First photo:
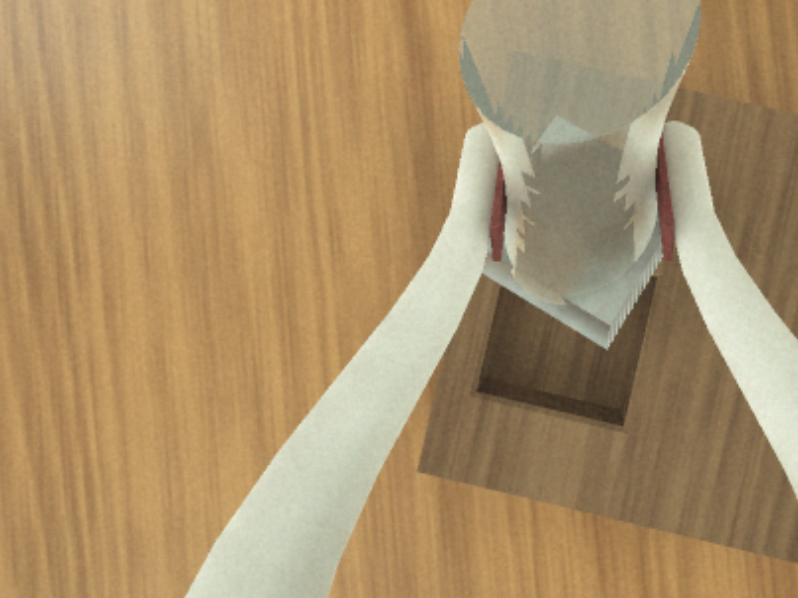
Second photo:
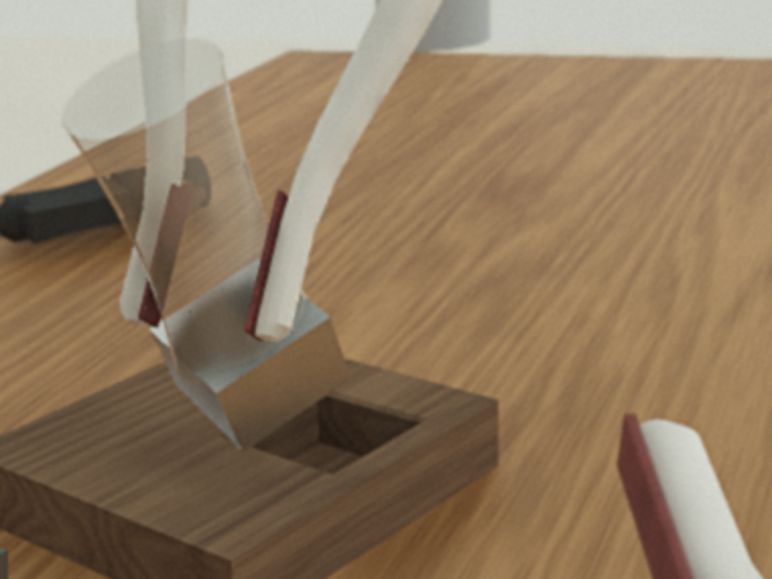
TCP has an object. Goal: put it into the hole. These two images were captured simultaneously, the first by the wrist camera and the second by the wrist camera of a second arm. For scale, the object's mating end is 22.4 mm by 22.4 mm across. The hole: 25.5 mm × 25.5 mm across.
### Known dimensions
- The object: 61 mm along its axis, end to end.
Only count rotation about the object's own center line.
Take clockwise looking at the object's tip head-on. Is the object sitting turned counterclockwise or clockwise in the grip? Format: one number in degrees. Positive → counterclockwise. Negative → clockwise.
32
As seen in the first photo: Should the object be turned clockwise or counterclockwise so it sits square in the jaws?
Counterclockwise
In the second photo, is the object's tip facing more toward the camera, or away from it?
Away
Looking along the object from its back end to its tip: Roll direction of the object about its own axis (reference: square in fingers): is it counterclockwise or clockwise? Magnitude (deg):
32 degrees clockwise
